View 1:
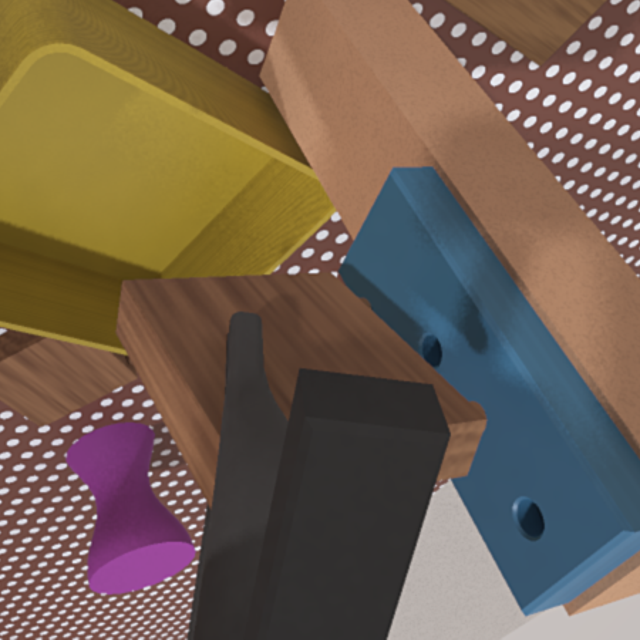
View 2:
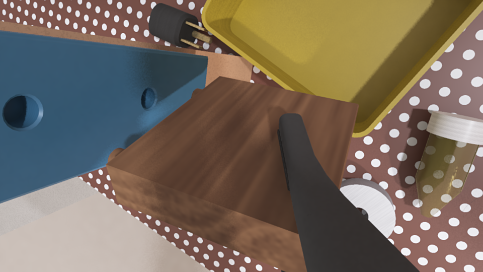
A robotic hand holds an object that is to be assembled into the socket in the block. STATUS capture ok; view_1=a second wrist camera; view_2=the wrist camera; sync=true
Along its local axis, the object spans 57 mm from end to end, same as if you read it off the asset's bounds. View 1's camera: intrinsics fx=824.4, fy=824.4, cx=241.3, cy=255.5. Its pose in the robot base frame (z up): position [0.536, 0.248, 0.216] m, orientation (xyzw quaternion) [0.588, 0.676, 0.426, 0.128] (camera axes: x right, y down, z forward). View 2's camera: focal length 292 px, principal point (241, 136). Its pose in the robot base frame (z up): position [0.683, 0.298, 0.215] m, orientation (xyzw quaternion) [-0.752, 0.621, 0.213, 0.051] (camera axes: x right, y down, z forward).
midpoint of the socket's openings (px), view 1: (475, 428)
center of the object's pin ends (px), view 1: (416, 359)
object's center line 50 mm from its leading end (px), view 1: (199, 380)
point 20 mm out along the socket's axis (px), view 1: (397, 443)
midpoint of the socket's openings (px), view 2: (100, 104)
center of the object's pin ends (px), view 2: (161, 122)
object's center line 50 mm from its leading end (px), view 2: (315, 165)
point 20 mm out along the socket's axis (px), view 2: (158, 118)
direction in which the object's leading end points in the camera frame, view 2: [-0.91, -0.25, 0.32]
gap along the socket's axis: 10 mm
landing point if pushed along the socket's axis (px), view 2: (138, 116)
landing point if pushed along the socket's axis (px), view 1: (452, 354)
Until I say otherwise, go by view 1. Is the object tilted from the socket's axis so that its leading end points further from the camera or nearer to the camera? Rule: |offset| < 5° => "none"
none
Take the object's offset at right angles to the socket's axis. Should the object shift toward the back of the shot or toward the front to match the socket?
Toward the front
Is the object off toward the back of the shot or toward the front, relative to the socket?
Toward the back
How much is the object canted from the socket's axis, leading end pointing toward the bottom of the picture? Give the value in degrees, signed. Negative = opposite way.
+1.5
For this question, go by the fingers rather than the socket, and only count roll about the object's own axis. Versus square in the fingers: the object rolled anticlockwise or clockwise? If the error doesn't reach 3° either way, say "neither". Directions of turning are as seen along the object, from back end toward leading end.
neither
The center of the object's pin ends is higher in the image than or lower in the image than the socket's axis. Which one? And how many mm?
higher, 16 mm
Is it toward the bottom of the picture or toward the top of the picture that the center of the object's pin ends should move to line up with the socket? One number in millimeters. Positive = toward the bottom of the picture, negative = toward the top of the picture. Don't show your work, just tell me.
+16
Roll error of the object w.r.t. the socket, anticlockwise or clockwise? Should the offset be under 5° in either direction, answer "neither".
anticlockwise
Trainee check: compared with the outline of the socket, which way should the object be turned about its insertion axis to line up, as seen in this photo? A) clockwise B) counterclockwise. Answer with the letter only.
A
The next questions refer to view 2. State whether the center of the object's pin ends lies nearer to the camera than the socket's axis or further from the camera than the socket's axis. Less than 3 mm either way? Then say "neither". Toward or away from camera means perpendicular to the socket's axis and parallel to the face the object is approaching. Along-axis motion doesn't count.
further
